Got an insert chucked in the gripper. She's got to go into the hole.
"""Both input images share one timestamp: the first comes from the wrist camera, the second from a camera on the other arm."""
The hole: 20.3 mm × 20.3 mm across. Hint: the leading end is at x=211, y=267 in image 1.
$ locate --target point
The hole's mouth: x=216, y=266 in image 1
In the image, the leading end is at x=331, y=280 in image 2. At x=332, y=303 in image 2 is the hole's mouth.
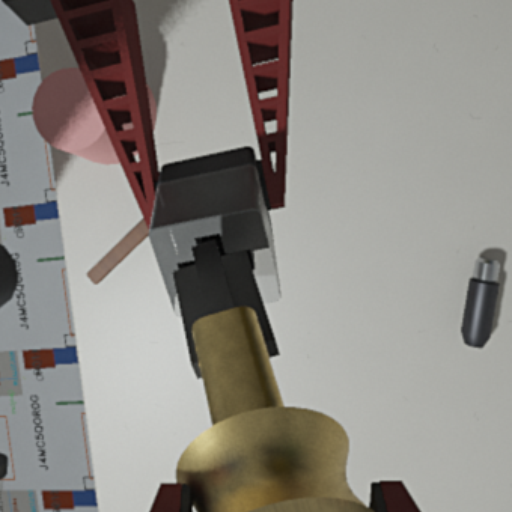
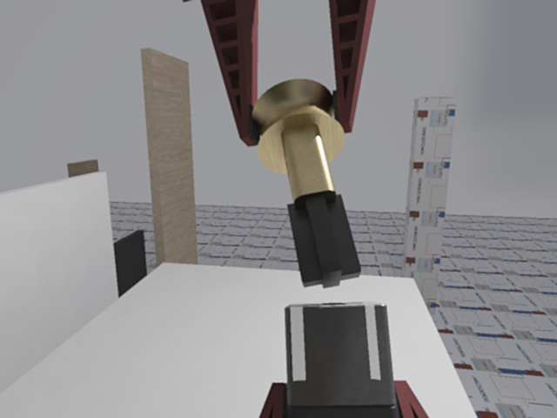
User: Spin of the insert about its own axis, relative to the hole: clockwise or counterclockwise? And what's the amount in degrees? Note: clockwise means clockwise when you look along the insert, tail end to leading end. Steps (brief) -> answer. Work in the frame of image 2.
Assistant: Across its leading end, its midline runs from x=303, y=285 to x=359, y=274
Matched to the hole, that would run from x=303, y=285 to x=360, y=274
So it's rolled about 1° counterclockwise
So: counterclockwise, 1°
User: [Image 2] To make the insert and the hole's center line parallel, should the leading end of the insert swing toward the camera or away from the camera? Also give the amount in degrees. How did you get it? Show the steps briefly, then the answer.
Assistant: If it were straight, the insert would be seen about 91° from end-on
It's seen about 104° from end-on
Its tail end leans 104 - 91 = 13° away from the camera, so its leading end points toward the camera
So: away, 13°
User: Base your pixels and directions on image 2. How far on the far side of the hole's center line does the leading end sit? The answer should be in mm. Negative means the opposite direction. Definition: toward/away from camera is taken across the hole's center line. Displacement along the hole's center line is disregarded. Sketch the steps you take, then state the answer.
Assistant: Image 2: leading end at x=331, y=280, hole at x=332, y=303
Image 1: leading end at x=211, y=267, hole at x=216, y=266
Let g be the gap along the axis, d the offset away from image 2's camera, and s the offset to the right in image 2
s ≈ 0.1 mm
In image 2 it looks 7.4 mm out along the axis: 1.0 g + 0.04 d = 7.4
In image 1 it looks 0.2 mm out along the axis: 0.57 g + 0.81 d + 0.16 s = 0.2
Solving: g = 7.6 mm, d = -5.1 mm
So: -5.1
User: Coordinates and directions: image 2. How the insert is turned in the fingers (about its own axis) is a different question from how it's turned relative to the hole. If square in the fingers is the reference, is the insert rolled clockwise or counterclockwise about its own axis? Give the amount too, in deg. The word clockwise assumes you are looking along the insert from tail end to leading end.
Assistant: counterclockwise, 10°
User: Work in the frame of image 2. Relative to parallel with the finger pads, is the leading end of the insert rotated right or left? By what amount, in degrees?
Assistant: right, 11°
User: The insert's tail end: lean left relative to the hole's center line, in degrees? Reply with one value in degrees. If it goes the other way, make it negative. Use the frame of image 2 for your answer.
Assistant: 9
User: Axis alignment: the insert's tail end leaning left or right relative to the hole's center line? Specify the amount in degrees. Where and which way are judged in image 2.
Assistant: left, 9°
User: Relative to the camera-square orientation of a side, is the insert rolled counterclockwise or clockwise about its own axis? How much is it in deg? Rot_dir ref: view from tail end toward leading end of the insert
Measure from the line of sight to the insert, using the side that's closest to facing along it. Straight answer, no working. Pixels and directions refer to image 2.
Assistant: counterclockwise, 4°
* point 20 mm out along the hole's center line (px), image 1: x=215, y=313
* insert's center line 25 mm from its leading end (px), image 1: x=232, y=345
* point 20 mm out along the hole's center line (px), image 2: x=329, y=244
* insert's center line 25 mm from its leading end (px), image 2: x=316, y=212
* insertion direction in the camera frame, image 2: [0.04, 0.97, -0.22]
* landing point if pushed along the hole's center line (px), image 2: x=333, y=304
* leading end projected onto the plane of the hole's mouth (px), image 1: x=211, y=251
